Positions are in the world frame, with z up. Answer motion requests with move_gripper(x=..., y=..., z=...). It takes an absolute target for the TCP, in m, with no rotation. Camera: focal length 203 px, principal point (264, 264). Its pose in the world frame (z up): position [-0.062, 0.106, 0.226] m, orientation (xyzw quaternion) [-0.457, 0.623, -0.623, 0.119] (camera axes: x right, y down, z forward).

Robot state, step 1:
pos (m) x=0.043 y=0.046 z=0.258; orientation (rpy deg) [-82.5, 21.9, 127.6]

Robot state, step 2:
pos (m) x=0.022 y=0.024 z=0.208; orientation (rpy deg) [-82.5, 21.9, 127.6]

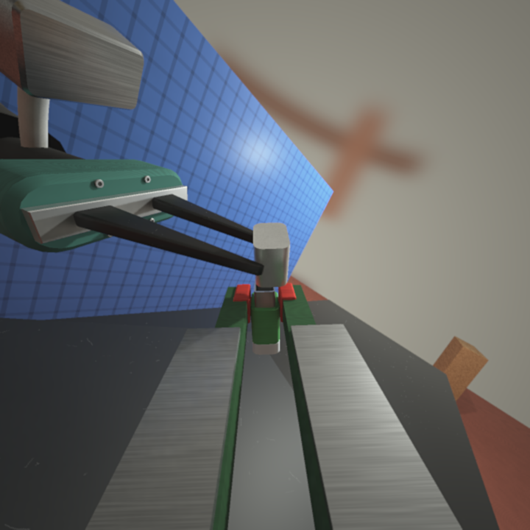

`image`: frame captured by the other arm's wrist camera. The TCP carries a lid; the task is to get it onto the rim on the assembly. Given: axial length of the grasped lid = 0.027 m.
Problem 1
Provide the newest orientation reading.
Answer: [-82.5, 21.9, 127.6]
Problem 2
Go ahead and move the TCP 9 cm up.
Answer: move_gripper(x=0.022, y=0.024, z=0.298)
